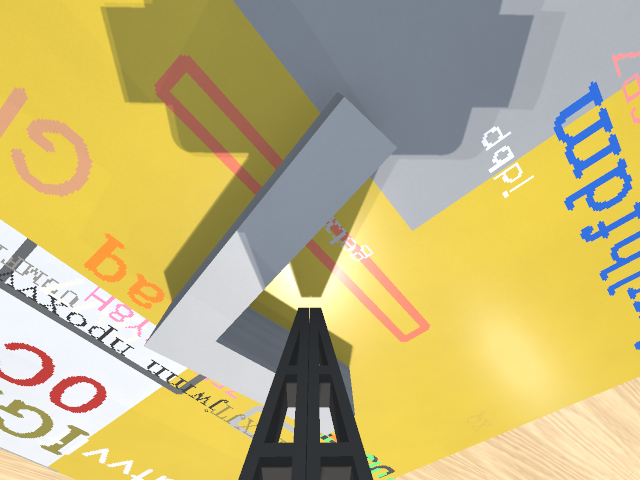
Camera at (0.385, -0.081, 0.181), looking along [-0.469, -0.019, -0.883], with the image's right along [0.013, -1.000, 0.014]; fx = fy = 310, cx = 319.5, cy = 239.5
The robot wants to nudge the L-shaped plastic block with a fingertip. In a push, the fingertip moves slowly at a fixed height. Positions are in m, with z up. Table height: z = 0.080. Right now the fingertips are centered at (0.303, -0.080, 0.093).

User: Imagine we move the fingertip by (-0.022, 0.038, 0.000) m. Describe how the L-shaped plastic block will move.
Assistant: It slides, and turns clockwise by about 20° (seen from above).

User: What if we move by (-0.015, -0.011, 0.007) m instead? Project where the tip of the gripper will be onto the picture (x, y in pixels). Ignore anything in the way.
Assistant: (339, 364)

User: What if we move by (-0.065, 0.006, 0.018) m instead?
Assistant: (295, 470)

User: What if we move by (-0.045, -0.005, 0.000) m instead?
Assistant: (321, 399)

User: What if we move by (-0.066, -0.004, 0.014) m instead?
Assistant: (319, 460)
